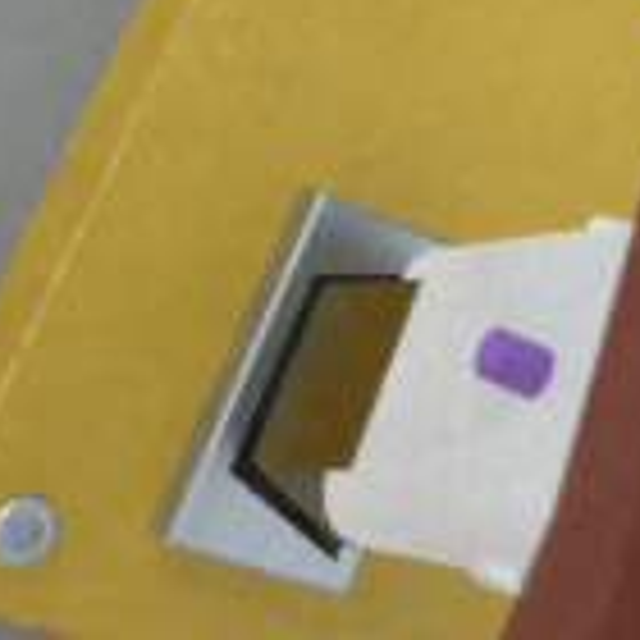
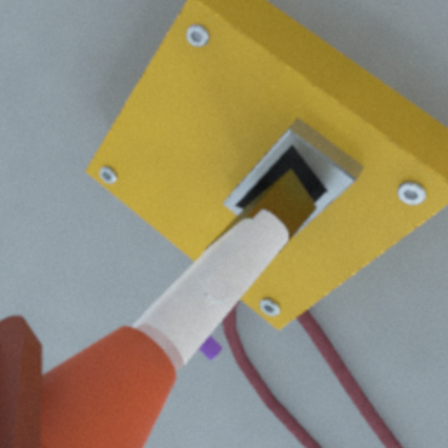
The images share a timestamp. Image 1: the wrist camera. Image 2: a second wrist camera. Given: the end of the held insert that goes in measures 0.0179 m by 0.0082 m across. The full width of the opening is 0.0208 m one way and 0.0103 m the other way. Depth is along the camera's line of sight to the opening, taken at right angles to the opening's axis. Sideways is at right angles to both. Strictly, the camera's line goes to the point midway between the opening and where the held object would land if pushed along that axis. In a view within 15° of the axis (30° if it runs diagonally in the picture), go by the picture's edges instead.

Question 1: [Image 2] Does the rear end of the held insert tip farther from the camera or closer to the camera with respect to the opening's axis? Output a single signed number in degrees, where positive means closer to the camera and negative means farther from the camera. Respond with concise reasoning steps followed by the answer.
Tip at [283, 204]
50 mm back along its center line: [111, 393]
If it were straight, that would be at [157, 400]
The difference has a component of 29.0 px farther from the camera
At about 3.54 px/mm, that's 29.0 / 3.54 = 8.2 mm
Its rear end leans asin(8.2 / 50) = 9° that way, so its tip points closer to the camera
=> -9

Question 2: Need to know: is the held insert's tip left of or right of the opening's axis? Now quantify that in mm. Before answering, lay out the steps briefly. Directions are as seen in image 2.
Tip at [283, 204], opening at [283, 193]
Gap along the axis ≈ 2.2 mm
Pushed straight in, it lands at [287, 197]
Its miss has a component of 5.4 px right
Scale that way ≈ 5.55 px/mm
Offset = 5.4 / 5.55 = 1.0 mm
=> 1.0 mm right

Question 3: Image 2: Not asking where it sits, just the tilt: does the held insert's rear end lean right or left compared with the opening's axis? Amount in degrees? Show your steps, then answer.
Tip at [283, 204]
50 mm back along its center line: [111, 393]
If it were straight, that would be at [157, 400]
The difference has a component of 44.3 px left
At about 7.16 px/mm, that's 44.3 / 7.16 = 6.2 mm
Its rear end leans asin(6.2 / 50) = 7° that way, so its tip points right
=> 7° left

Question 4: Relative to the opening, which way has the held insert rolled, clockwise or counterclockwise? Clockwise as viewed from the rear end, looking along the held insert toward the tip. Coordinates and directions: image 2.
Clockwise
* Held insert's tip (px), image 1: [333, 390]
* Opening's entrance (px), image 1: [334, 392]
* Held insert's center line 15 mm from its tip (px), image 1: [442, 394]
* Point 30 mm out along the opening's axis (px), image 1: [497, 480]
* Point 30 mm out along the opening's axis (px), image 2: [218, 294]
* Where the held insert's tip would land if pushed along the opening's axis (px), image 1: [323, 385]

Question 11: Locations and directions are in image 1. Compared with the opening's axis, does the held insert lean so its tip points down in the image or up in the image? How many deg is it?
11° down

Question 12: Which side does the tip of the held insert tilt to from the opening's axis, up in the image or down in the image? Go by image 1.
Down
